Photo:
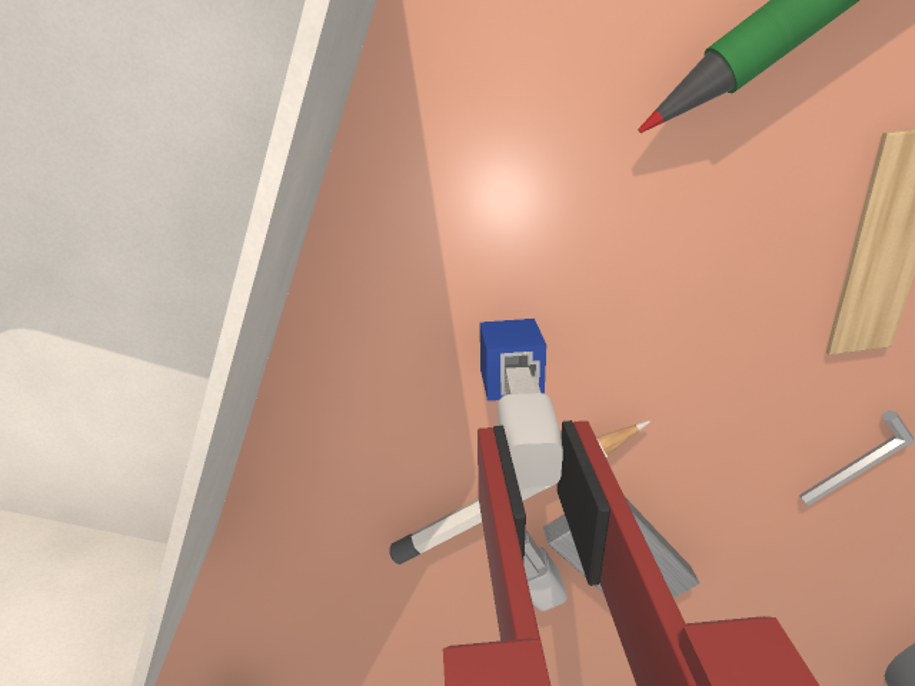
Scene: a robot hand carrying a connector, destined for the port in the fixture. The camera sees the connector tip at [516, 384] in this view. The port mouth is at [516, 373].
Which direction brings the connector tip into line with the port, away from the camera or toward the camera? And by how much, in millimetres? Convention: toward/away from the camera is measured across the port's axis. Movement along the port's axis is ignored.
toward, 2.6 mm

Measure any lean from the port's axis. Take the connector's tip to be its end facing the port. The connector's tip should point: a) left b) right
a

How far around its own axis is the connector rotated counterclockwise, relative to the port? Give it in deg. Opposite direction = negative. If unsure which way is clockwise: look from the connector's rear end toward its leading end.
-1

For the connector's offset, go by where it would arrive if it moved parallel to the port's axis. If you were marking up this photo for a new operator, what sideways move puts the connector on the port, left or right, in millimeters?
Right, 0.9 mm

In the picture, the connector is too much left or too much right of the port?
Too much left
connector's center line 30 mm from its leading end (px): [532, 452]
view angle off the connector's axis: 34°
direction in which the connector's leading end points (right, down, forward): [-0.03, -0.48, 0.88]
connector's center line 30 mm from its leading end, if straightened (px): [538, 452]
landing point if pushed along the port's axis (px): [515, 381]
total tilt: 3°
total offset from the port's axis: 2.7 mm
